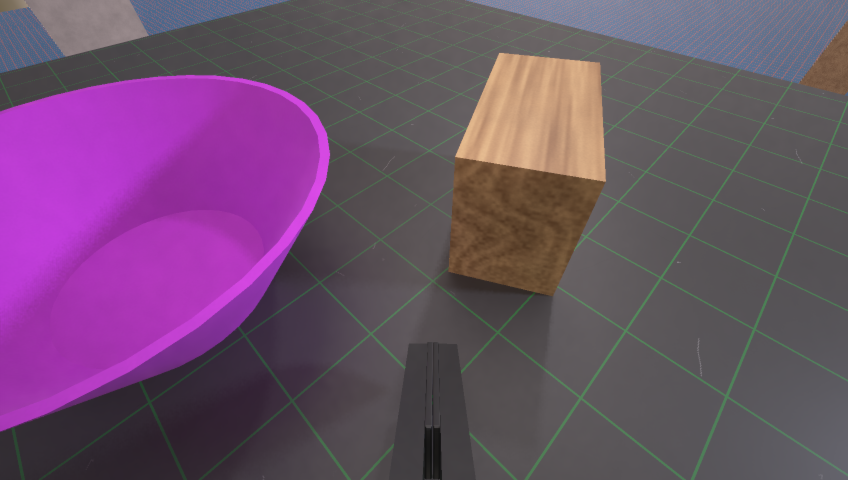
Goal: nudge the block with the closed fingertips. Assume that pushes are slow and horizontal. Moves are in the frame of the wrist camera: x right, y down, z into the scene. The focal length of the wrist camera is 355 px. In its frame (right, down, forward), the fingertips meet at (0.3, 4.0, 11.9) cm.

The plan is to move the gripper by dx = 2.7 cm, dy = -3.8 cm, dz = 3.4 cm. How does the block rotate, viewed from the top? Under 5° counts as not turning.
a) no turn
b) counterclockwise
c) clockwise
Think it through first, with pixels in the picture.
The push goes from (432, 360) to (492, 244).
In the picture, it goes mostly up.
The center of mass is at (524, 166). Projected to the push's height, it's at (518, 193).
The push's line passes through the center of mass.
Pushing up, through the center of mass, slides it with almost no turn.
Answer: a
